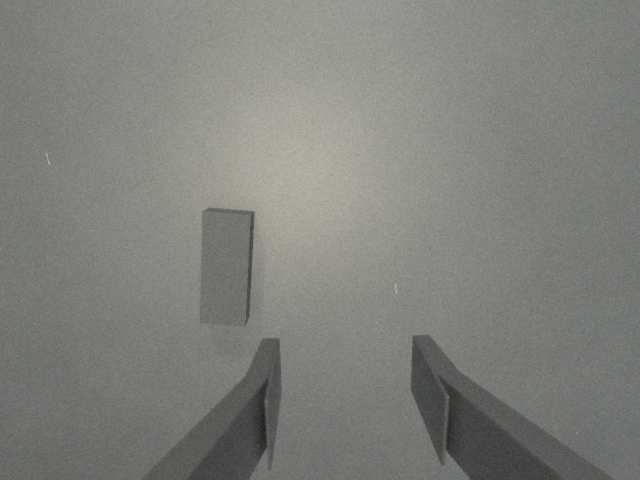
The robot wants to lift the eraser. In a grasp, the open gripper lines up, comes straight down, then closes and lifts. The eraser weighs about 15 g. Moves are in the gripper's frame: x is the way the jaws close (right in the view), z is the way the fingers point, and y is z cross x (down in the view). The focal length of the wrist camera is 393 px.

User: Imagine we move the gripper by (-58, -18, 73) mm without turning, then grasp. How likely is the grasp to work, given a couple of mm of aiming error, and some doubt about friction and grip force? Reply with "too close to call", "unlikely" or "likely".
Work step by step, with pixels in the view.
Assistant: Open fingertips: (180, 262) and (268, 260)
Their height above the table: 9 mm
Way in: clear.
The fingers overlap it by 4 mm from their tips.
Width at the pads: 25 mm
Once gripped, the pads press on it head-on.
Weight: about 15 g
Center of mass: (227, 267), 4 mm horizontally from the middle of where it's gripped
The pads can hold that.
Answer: likely

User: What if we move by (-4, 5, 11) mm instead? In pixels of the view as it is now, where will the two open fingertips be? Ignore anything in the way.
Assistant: (274, 363) and (394, 360)

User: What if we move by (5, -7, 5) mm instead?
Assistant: (295, 340) and (422, 338)

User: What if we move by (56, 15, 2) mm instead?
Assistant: (435, 396) and (559, 393)
